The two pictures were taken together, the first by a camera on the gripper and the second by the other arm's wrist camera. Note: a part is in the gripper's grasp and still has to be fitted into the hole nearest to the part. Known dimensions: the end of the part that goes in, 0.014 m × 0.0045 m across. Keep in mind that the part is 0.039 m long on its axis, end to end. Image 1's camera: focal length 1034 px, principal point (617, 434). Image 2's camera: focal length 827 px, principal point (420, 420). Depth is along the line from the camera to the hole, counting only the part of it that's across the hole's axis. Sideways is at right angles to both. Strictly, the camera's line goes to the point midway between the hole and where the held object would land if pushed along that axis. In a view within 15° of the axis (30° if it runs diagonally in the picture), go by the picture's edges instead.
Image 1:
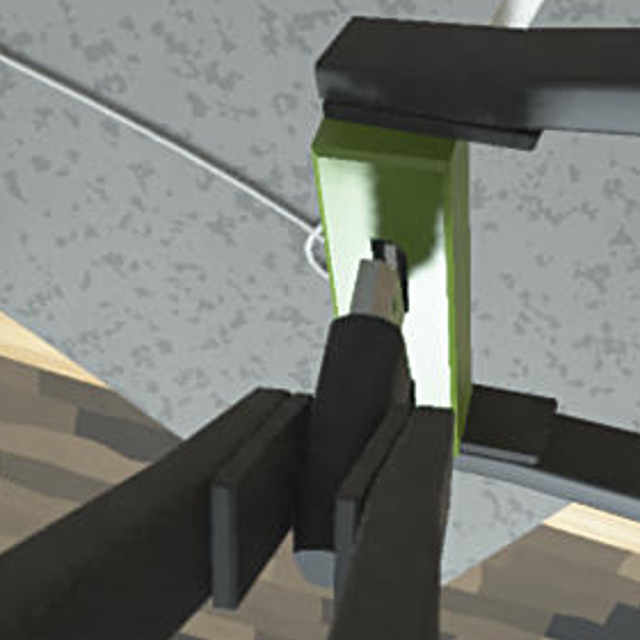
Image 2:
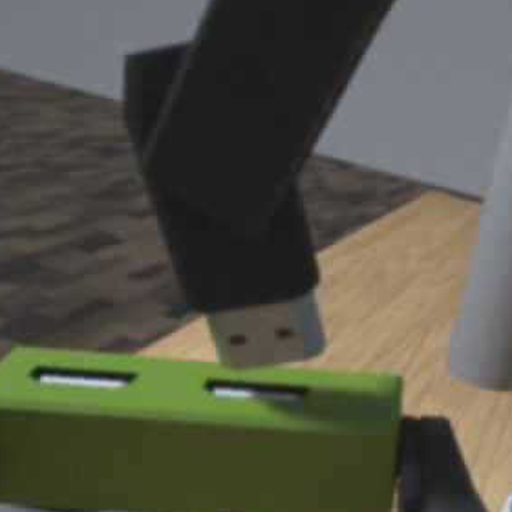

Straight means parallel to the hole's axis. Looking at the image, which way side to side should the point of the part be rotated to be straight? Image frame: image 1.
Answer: Right
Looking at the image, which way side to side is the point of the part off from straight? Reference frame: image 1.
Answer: Left
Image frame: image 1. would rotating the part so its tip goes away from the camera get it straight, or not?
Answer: yes
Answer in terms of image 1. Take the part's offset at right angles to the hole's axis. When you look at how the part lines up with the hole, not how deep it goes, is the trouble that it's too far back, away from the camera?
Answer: No
